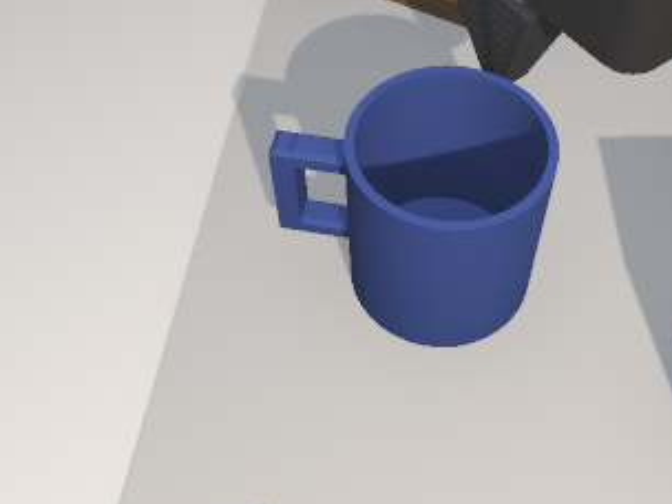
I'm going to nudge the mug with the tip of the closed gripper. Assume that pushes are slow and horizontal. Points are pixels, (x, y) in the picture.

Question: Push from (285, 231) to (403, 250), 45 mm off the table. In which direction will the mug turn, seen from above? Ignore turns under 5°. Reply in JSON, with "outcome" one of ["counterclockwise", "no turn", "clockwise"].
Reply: {"outcome": "counterclockwise"}
